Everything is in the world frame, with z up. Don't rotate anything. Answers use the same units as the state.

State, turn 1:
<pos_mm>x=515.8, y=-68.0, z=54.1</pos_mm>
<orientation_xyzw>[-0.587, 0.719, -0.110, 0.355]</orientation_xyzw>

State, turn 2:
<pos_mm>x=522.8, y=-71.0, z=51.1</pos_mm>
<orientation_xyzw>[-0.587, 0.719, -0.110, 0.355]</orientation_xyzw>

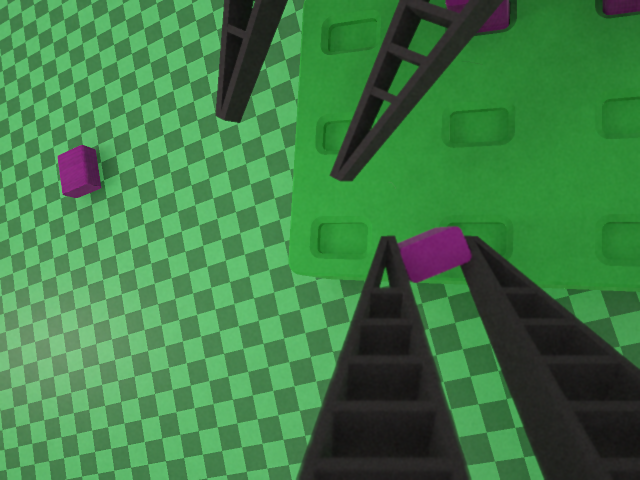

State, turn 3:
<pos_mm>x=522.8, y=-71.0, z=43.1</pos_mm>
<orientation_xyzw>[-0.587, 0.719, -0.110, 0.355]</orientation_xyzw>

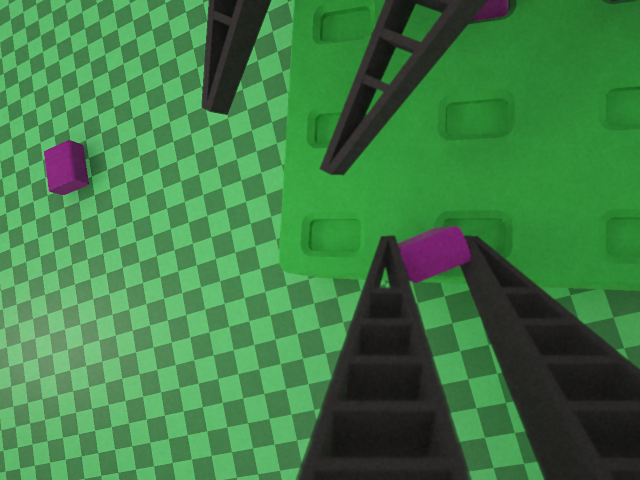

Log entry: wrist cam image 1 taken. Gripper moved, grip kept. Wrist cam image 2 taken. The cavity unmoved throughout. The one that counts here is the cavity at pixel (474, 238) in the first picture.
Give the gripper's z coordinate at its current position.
43.1
